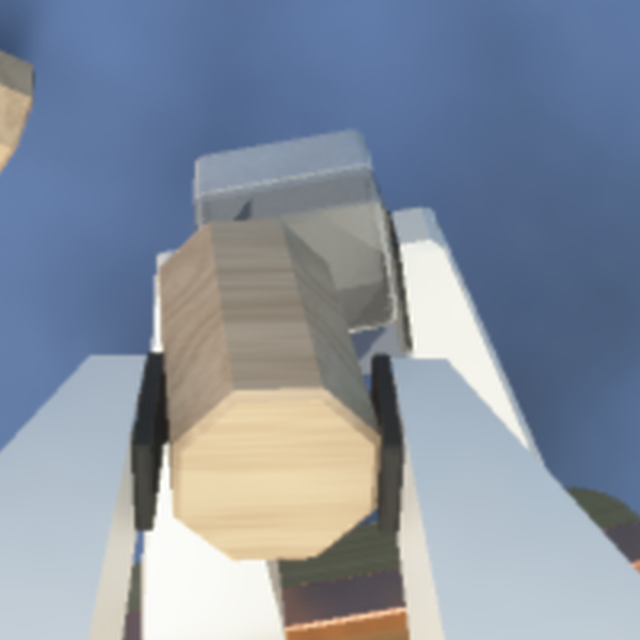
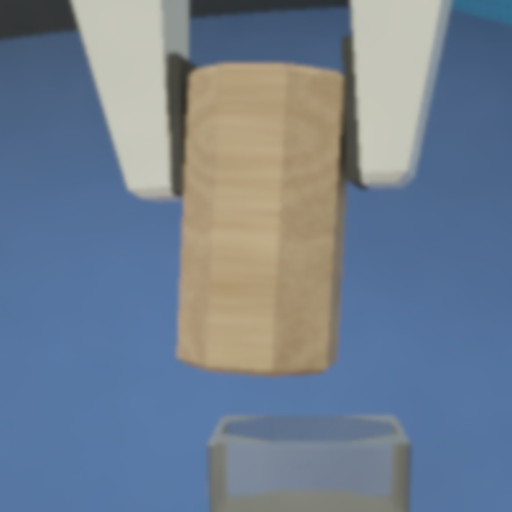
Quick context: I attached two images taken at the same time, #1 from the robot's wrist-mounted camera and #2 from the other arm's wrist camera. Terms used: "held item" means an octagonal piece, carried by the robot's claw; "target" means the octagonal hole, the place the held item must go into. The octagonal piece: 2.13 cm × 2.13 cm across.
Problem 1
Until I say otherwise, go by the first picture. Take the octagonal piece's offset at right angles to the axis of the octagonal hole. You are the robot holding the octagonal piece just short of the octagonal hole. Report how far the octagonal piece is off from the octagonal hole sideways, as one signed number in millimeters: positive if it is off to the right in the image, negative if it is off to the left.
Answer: -8 mm
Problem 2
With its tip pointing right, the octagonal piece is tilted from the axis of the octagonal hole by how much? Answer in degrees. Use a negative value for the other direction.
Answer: -3
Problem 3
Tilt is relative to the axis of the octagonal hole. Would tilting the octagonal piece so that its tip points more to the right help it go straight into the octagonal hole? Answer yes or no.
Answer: yes
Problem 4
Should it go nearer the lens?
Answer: No
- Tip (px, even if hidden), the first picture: (242, 293)
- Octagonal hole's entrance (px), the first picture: (303, 302)
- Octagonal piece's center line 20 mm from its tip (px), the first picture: (257, 374)
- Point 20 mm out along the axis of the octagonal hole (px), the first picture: (314, 376)
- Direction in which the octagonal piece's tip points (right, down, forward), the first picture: [-0.11, -0.42, 0.90]
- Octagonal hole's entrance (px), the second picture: (309, 427)
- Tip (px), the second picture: (257, 365)
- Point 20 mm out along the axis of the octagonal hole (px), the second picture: (309, 281)
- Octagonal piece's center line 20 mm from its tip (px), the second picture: (264, 224)
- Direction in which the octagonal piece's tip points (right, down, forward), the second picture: [-0.05, 0.98, 0.20]
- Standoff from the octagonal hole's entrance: 8 mm
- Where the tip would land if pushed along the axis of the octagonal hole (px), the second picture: (258, 420)
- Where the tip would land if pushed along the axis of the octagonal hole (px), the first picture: (241, 266)
